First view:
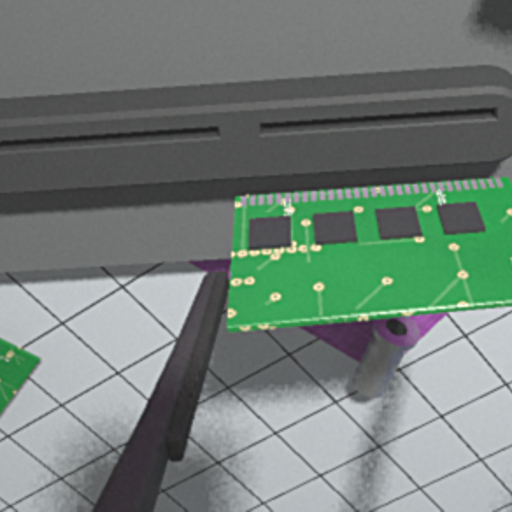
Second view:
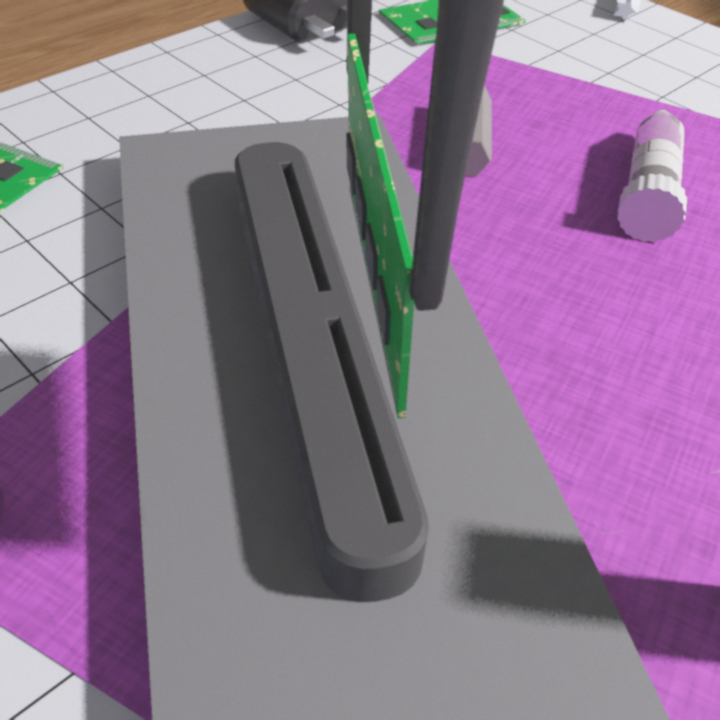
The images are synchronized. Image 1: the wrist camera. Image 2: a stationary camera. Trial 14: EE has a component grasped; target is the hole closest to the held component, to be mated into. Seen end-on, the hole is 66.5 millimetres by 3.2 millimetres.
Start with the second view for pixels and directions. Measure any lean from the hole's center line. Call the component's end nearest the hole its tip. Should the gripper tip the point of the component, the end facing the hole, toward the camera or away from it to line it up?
Toward the camera
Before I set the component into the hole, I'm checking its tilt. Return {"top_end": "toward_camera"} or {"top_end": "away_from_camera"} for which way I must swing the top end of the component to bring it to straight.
{"top_end": "away_from_camera"}
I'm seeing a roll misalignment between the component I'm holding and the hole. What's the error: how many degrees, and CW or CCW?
4° CW
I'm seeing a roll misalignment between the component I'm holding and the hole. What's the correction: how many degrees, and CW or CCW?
4° CCW
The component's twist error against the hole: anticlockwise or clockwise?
The twist error is clockwise.
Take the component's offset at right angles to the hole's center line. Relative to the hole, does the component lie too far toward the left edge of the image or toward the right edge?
It lies too far toward the right edge.
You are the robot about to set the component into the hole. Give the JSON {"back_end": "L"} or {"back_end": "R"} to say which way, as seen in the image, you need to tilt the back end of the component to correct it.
{"back_end": "R"}
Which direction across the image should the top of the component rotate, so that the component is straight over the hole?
Right
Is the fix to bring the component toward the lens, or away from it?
Toward the lens, 0.6 mm.
